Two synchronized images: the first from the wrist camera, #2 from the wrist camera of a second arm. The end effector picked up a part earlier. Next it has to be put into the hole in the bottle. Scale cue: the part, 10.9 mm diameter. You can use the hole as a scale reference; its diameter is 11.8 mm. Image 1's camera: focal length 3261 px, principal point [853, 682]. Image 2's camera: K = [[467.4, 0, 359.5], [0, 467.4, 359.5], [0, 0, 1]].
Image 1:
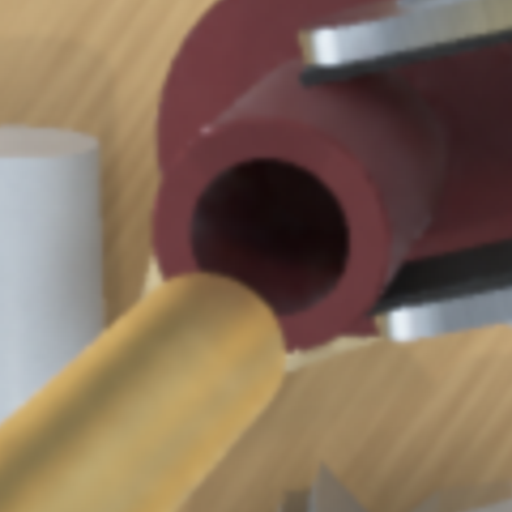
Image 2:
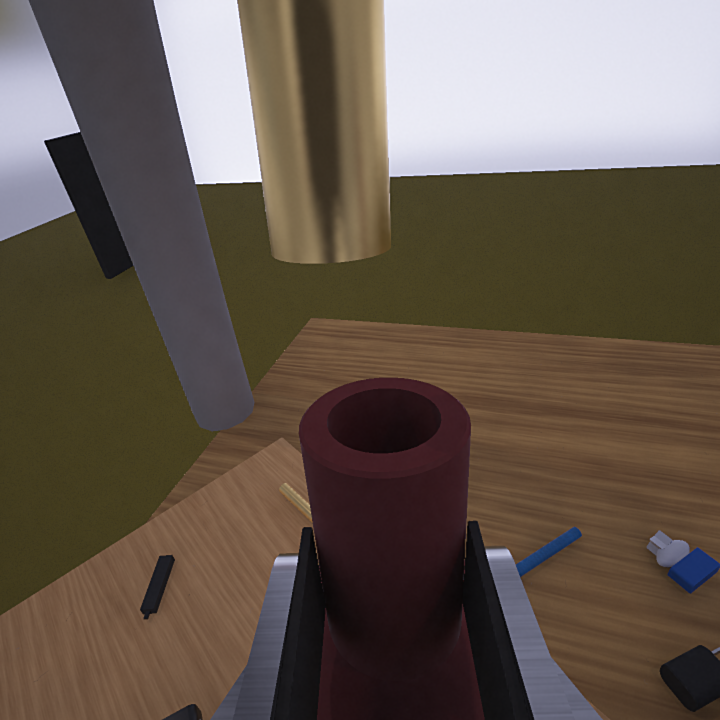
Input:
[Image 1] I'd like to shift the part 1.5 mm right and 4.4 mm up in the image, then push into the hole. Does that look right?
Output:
Yes. It's already straight, so go ahead.
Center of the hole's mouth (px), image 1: [270, 237]
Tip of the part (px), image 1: [206, 351]
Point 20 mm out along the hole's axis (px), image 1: [216, 299]
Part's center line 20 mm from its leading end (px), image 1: [132, 426]
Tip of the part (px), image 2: [331, 248]
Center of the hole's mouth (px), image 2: [383, 417]
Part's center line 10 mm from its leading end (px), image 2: [321, 127]
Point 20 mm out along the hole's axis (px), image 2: [372, 219]
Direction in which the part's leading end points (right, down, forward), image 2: [0.06, 0.90, 0.43]
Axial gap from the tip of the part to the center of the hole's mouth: 17.2 mm
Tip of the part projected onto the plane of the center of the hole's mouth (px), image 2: [346, 406]
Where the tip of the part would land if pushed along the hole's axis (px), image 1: [252, 296]
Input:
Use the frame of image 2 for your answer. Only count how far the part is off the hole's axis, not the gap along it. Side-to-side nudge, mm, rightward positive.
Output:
3.8 mm
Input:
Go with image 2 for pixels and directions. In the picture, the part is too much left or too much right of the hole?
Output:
Too much left
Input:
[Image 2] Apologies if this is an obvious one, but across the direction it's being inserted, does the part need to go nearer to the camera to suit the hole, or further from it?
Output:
nearer
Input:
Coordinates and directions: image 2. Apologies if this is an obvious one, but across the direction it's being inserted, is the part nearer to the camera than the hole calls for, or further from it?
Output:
further
